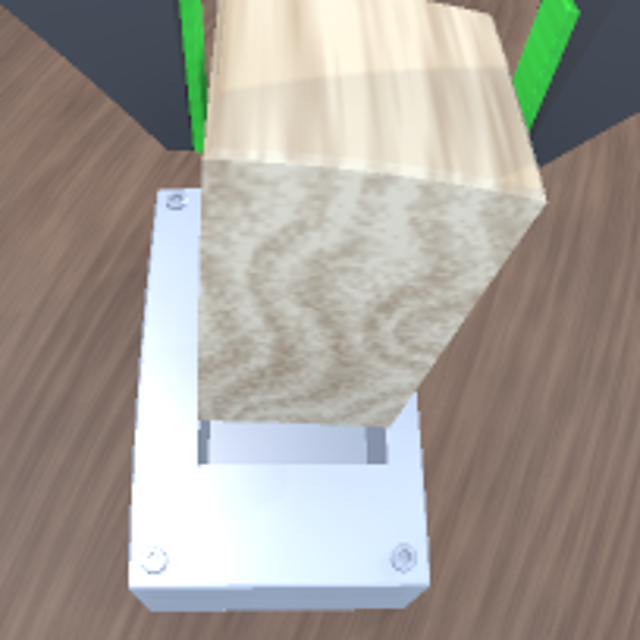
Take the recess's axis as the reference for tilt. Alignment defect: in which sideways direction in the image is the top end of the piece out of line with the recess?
Right
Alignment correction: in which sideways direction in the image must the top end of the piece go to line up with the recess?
Left
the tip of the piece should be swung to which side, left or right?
right
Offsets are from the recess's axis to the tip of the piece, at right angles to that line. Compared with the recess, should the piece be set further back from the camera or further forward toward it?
Further forward
